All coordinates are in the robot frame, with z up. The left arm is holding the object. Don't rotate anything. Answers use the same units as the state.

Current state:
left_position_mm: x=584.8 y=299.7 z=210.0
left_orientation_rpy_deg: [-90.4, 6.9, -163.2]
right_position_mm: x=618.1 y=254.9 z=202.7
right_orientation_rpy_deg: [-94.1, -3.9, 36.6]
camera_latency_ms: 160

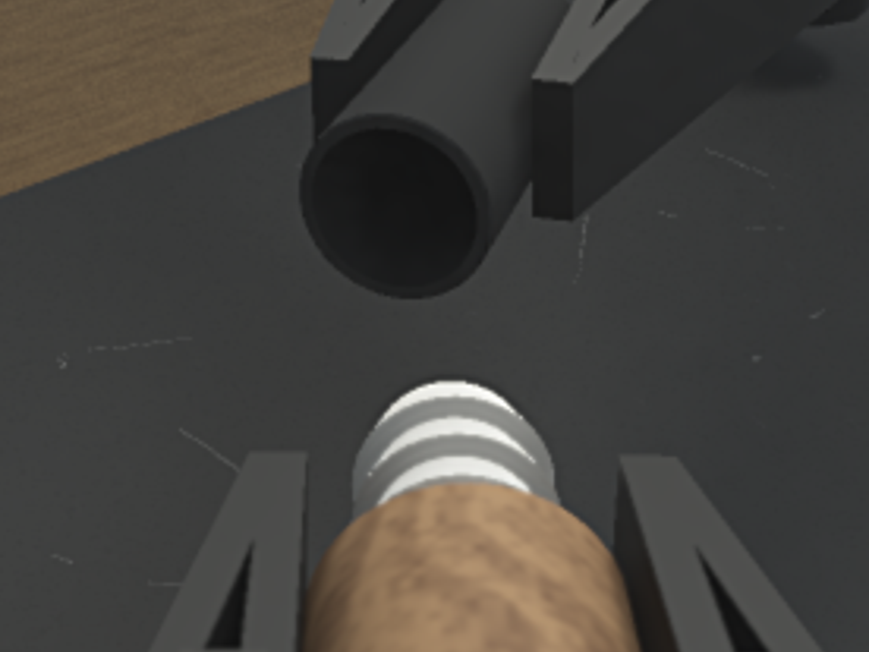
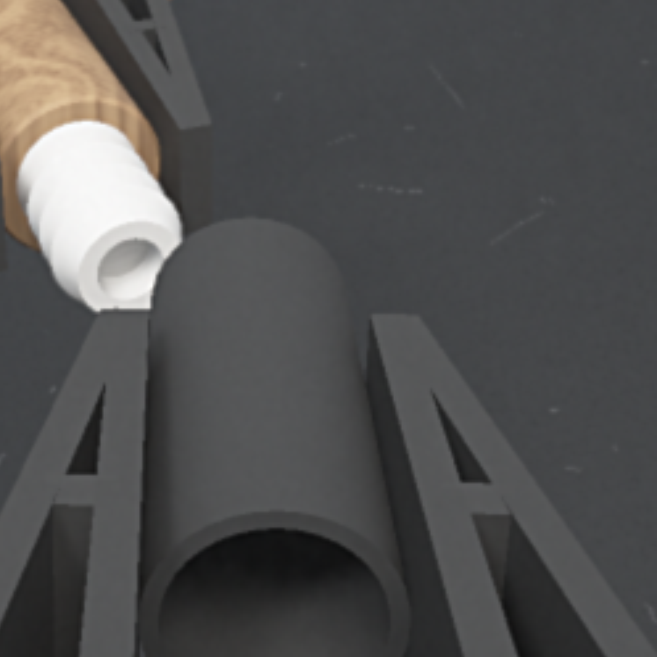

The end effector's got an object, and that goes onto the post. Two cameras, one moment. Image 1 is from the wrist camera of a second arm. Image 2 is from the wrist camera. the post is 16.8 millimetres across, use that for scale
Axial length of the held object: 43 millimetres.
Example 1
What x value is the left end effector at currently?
584.8
